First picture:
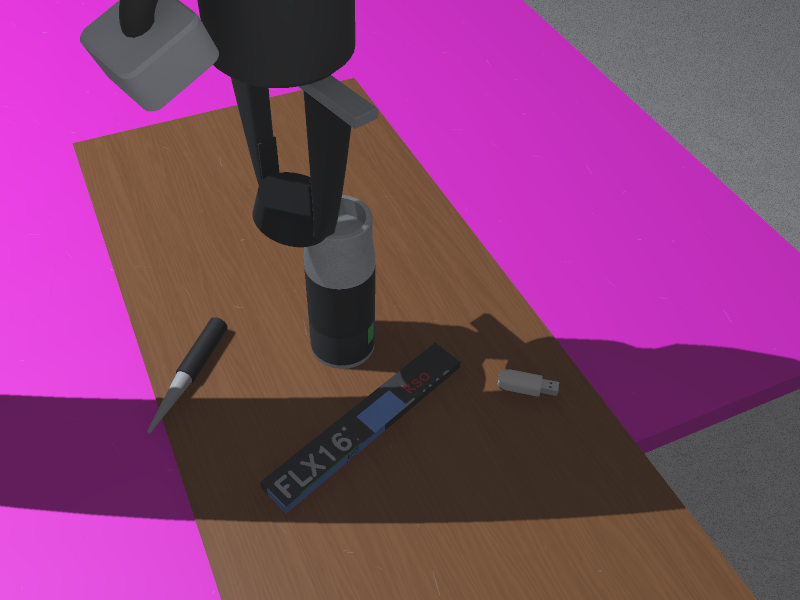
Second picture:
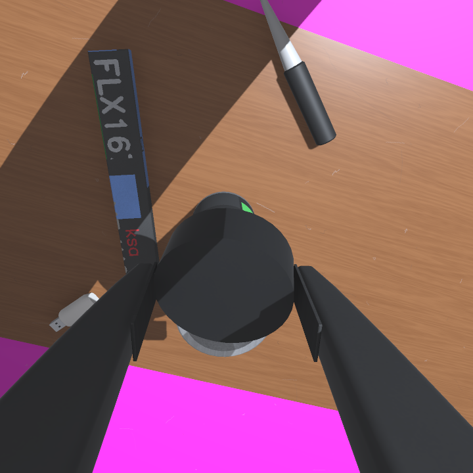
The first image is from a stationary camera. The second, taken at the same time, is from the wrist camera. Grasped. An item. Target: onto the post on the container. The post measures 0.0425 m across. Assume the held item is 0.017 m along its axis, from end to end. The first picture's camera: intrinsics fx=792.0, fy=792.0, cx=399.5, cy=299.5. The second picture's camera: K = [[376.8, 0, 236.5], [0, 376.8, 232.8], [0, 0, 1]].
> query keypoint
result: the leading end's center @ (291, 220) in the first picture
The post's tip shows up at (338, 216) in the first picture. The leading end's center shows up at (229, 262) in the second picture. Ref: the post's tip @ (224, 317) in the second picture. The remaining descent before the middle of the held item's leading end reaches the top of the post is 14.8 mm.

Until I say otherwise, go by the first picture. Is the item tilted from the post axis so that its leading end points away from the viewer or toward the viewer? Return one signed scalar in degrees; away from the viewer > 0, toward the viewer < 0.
-1
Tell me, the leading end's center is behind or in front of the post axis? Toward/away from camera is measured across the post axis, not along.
In front
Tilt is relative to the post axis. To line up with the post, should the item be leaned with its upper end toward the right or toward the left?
Its upper end should be leaned toward the left.
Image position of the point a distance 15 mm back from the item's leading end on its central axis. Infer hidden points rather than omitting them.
(296, 201)
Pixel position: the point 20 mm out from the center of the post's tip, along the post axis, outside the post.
(337, 191)
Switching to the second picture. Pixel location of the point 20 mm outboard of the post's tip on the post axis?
(224, 347)
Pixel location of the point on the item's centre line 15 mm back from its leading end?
(223, 290)
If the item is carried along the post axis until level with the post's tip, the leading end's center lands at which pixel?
(229, 246)
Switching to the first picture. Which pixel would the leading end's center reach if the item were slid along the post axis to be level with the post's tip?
(293, 238)
